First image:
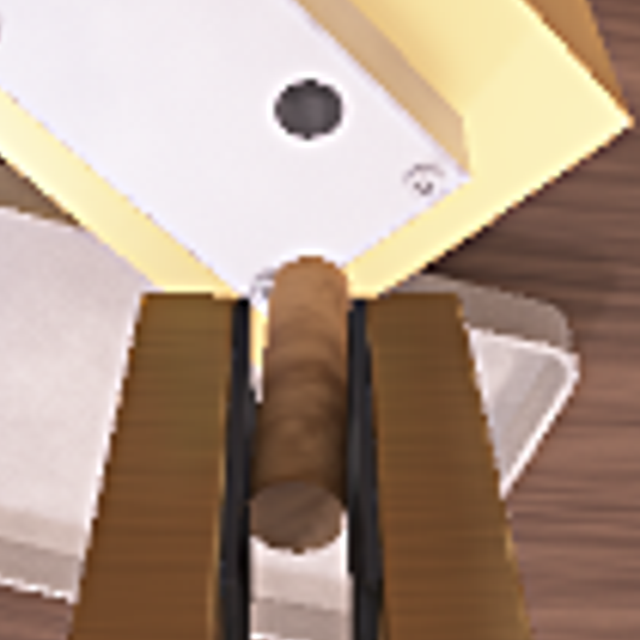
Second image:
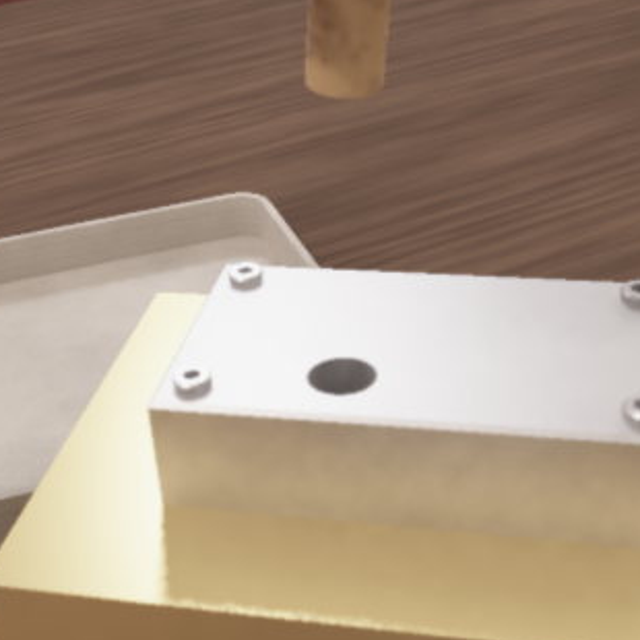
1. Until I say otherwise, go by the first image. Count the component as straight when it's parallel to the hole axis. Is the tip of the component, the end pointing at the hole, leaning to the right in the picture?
Yes

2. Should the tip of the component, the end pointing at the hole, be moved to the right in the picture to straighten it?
No

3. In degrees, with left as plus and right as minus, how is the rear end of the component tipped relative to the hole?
+2°

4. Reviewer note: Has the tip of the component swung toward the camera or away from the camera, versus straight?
The tip has swung 6° away from the camera.

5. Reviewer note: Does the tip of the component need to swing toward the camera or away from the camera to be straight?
The tip needs to swing 6° toward the camera.

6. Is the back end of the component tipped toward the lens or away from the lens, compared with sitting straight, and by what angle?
Toward the lens, 6°

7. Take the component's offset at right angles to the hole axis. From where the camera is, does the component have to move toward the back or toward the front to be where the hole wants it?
back
